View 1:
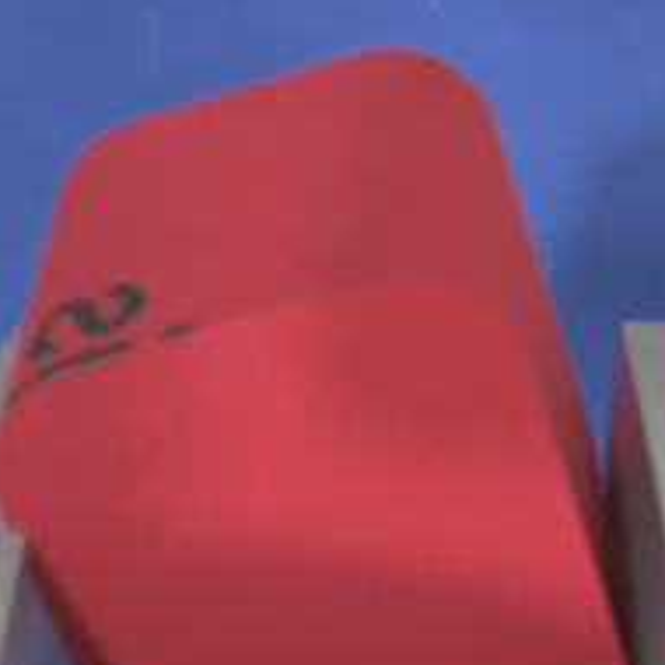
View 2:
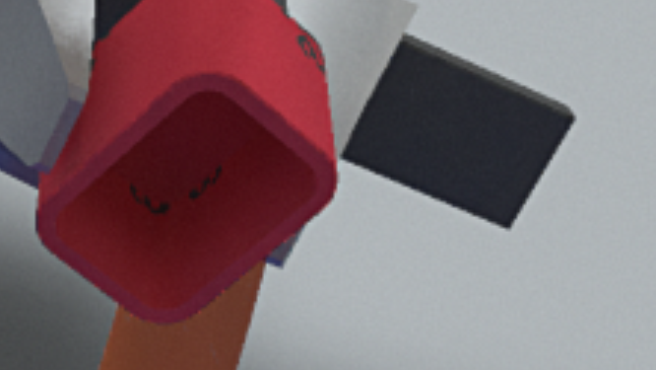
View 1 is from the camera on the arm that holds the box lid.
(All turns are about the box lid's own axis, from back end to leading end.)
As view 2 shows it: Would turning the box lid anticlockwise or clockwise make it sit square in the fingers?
Anticlockwise
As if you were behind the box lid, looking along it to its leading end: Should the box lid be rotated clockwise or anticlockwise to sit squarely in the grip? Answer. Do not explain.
Clockwise
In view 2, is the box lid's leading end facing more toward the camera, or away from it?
Toward
